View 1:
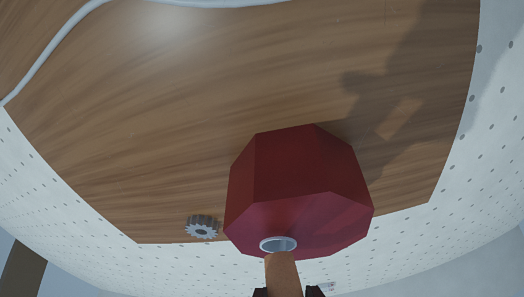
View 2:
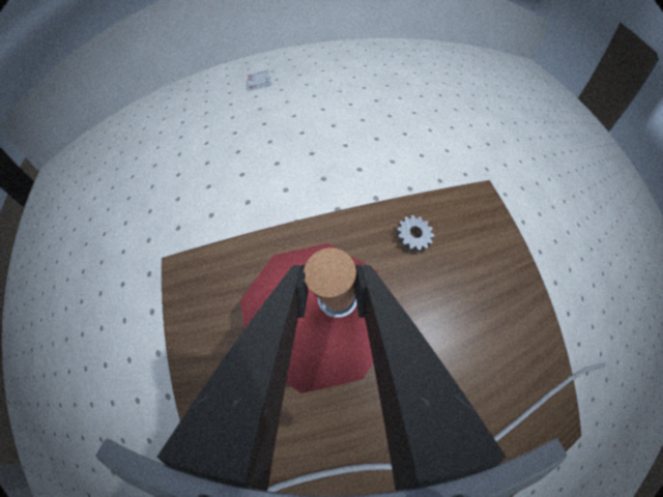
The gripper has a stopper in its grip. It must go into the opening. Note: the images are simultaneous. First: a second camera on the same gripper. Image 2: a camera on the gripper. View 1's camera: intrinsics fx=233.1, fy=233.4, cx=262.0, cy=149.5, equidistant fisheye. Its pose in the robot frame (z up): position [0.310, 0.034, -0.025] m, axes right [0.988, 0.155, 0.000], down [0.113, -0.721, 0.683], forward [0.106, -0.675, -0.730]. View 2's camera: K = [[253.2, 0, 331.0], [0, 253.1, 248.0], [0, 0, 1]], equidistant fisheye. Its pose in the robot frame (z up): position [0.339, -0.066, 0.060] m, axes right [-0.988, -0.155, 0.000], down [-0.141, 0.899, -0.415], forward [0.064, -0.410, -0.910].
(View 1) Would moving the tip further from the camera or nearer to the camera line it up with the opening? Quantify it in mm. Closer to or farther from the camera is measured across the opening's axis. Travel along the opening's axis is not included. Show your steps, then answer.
View 1: tip at (278, 256), opening at (278, 246)
View 2: tip at (338, 294), opening at (337, 297)
Let g be the gap along the axis, d the offset away from view 1's camera, and s the offset to the right in view 1
s ≈ 0.0 mm
In view 1 it looks 6.5 mm out along the axis: 0.92 g + 0.39 d = 6.5
In view 2 it looks 1.6 mm out along the axis: 0.23 g + 0.96 d - 0.17 s = 1.6
Solving: g = 7.1 mm, d = 0.0 mm
Final answer: 0.0 mm
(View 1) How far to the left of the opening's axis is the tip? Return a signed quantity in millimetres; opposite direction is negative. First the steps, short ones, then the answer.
Tip at (278, 256), opening at (278, 246)
Gap along the axis ≈ 7.1 mm
Pushed straight in, it lands at (278, 246)
Its miss has a component of 0.0 px to the left
Scale that way ≈ 1.59 px/mm
Offset = 0.0 / 1.59 = 0.0 mm
Final answer: 0.0
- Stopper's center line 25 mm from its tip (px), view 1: (284, 295)
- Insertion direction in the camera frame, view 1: [0.00, -0.68, 0.73]
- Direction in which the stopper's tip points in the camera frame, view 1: [-0.11, -0.68, 0.72]
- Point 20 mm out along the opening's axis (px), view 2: (338, 288)
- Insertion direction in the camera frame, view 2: [0.00, 0.41, 0.91]
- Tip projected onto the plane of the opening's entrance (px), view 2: (337, 297)
